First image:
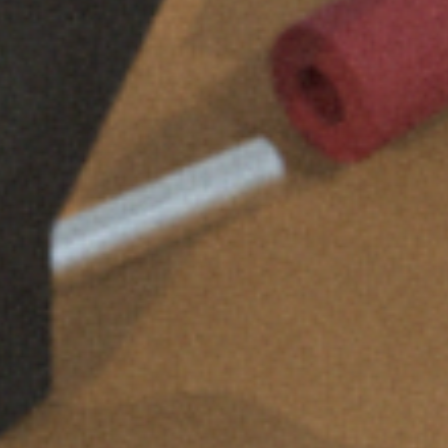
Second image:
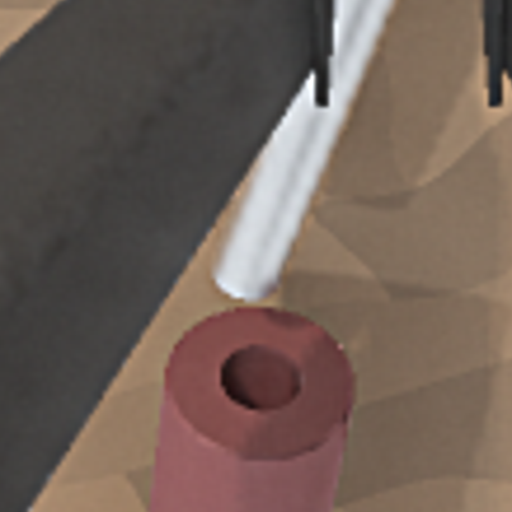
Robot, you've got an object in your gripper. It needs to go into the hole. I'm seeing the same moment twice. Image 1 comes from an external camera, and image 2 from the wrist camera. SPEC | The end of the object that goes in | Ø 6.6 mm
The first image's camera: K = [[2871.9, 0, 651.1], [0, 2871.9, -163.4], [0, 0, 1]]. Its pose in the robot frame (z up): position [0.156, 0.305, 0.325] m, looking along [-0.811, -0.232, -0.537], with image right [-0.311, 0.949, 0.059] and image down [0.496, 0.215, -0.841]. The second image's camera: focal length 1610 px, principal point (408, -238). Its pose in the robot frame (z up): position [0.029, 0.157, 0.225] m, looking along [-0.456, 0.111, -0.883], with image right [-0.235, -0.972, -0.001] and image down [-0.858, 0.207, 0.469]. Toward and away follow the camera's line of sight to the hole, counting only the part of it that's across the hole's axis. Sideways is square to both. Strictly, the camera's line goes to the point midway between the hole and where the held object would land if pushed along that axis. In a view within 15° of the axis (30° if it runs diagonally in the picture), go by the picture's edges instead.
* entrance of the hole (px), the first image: (320, 96)
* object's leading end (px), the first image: (274, 163)
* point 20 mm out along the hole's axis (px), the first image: (189, 175)
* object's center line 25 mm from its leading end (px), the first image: (78, 247)
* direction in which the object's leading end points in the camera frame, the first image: [0.77, -0.29, 0.57]
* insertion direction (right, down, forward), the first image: [0.65, -0.38, 0.66]
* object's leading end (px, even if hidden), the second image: (243, 276)
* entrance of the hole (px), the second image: (261, 377)
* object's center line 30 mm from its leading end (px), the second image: (341, 30)
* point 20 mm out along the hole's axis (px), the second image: (286, 219)
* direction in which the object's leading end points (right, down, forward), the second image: [-0.32, 0.83, 0.46]
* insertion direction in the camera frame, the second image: [-0.15, 0.87, 0.46]
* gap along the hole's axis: 10.1 mm
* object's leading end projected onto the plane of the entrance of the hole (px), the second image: (231, 353)
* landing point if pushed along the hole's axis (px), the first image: (338, 123)
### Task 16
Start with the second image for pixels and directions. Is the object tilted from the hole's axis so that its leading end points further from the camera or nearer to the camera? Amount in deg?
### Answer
0°
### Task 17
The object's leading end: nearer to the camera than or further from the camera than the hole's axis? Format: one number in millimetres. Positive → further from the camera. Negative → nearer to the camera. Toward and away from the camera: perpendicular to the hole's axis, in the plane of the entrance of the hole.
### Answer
2.3
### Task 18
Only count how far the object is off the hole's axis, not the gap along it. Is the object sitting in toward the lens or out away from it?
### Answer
out
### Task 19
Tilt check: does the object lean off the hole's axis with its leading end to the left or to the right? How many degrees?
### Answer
left, 10°
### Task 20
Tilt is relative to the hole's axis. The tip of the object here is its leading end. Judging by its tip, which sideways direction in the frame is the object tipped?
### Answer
Left
